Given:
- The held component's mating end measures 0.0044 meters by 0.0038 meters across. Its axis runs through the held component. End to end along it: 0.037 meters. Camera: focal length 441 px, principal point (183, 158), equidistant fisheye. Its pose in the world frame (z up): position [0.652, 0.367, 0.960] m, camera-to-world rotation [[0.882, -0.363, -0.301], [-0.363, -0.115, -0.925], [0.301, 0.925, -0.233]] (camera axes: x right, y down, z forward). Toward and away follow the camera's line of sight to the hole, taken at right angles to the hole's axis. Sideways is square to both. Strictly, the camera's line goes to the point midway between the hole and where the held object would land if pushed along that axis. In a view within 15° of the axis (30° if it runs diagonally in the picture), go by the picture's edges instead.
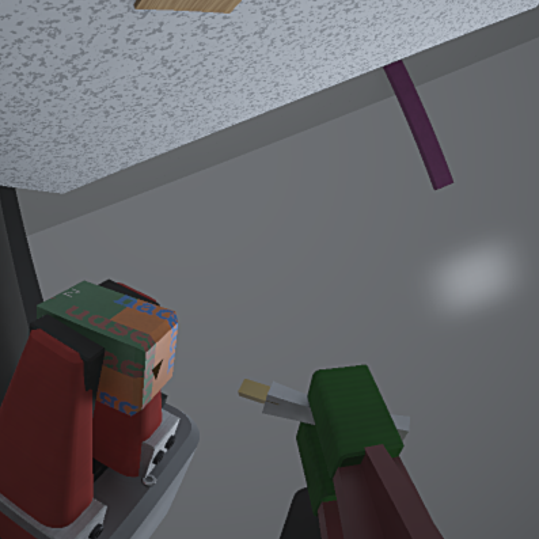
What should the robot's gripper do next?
Roll the held component 10 degrees clockwise, as seen from its back end. Shift the held component 2 mm down in the image and 7 mm closer to the camera. Then push it straight in.
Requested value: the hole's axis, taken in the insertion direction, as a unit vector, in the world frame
[-0.86, -0.03, -0.51]
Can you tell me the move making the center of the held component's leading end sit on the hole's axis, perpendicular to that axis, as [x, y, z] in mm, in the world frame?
[0.6, 7.5, -1.4]
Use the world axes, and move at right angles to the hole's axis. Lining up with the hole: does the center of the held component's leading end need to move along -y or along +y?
+y
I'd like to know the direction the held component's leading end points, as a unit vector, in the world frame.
[-0.84, -0.02, -0.54]
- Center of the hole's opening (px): (157, 369)
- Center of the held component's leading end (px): (240, 388)
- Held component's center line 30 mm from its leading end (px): (373, 426)
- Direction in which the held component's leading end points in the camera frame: [-0.90, -0.20, 0.40]
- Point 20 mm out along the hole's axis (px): (246, 399)
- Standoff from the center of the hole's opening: 17 mm
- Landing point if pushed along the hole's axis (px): (170, 365)
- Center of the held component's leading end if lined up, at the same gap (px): (231, 395)
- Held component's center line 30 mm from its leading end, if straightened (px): (374, 422)
